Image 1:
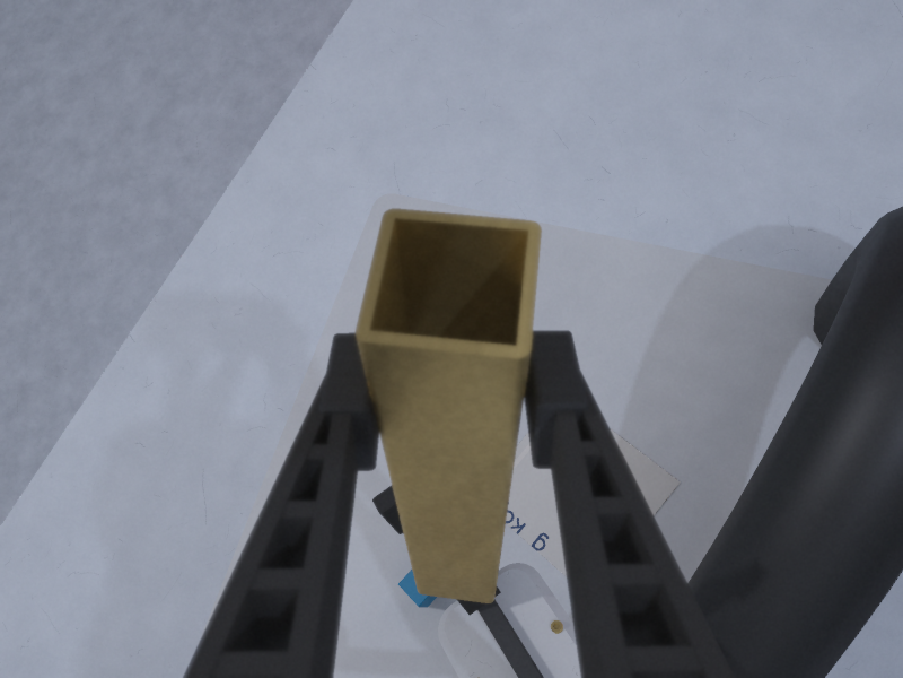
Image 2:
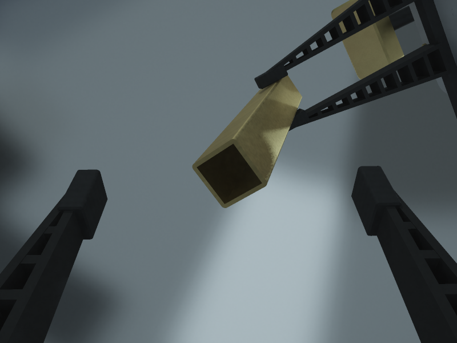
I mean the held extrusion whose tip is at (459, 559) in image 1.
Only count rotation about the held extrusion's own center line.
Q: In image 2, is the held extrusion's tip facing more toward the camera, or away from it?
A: Toward
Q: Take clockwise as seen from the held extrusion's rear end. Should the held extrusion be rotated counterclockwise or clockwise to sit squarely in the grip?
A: Counterclockwise
